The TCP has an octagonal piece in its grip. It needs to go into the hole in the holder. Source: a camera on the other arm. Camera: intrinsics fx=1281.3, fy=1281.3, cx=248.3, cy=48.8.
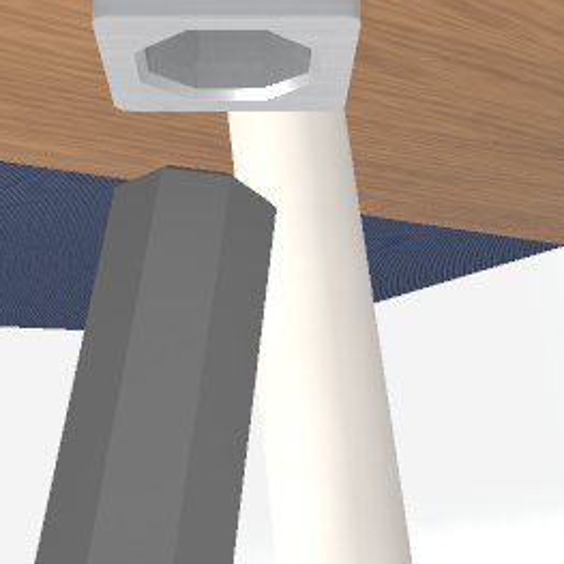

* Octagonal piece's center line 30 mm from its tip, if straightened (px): [191, 499]
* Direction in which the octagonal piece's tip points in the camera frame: [0.12, -0.78, 0.61]
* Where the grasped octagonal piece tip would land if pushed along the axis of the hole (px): [198, 77]
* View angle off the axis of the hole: 68°

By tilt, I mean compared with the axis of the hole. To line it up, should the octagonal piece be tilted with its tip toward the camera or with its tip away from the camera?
Tilt it 14° with its tip toward the camera.

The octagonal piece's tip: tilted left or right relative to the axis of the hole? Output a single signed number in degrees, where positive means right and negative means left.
7

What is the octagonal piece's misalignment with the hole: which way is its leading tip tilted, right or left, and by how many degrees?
Right, 7 degrees
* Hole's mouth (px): [228, 67]
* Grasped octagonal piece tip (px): [196, 205]

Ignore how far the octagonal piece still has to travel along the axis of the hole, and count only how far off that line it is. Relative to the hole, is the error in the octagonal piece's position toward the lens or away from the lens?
Away from the lens

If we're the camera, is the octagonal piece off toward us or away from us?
away from us
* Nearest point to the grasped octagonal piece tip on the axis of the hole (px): [227, 197]
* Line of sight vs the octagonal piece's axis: 60°
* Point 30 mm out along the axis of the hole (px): [226, 342]
